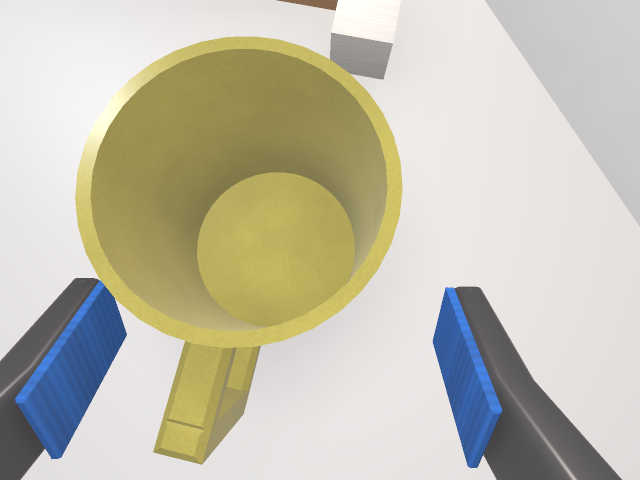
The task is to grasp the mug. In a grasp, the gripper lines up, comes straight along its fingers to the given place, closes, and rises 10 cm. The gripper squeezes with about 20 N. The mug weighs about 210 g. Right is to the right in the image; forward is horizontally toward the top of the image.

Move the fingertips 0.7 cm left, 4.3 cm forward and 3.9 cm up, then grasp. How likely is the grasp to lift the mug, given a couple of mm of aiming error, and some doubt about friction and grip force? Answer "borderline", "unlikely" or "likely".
unlikely
